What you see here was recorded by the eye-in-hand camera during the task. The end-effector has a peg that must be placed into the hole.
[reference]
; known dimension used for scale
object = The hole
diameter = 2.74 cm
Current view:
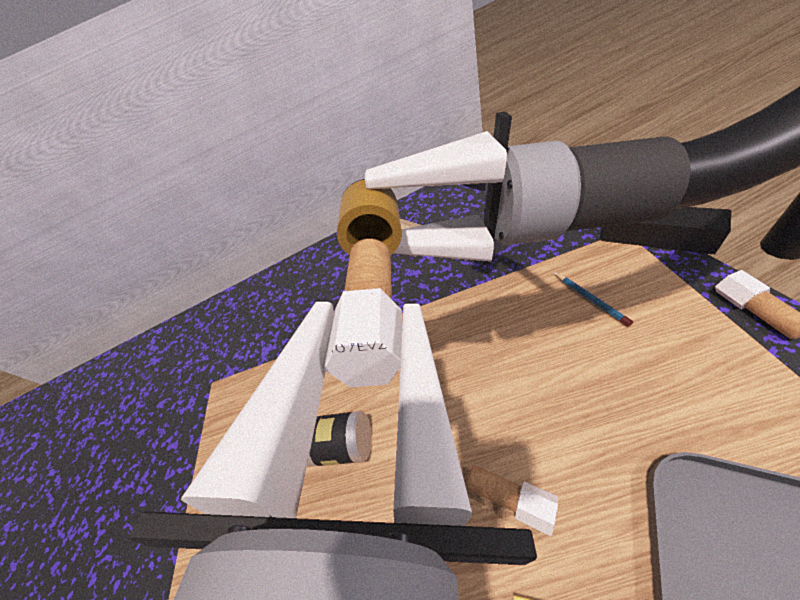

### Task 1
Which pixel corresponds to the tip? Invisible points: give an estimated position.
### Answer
(370, 254)
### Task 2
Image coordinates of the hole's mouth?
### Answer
(369, 235)
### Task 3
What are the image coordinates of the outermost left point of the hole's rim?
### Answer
(346, 235)
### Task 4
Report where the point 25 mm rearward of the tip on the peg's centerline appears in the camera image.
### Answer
(368, 282)
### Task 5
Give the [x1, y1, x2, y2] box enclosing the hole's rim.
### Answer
[346, 213, 392, 254]
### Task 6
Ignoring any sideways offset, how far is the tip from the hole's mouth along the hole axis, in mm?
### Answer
16 mm
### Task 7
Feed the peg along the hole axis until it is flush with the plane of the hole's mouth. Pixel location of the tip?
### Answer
(370, 239)
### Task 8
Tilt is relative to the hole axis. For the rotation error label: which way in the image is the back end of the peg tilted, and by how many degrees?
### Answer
Left, 3°
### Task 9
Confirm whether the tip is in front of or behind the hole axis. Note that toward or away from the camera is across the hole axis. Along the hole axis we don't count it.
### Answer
behind
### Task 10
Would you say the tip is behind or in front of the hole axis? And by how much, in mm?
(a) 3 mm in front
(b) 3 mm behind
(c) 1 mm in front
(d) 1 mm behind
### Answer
b
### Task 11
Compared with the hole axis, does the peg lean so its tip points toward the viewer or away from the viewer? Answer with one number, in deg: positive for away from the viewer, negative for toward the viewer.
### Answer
+1
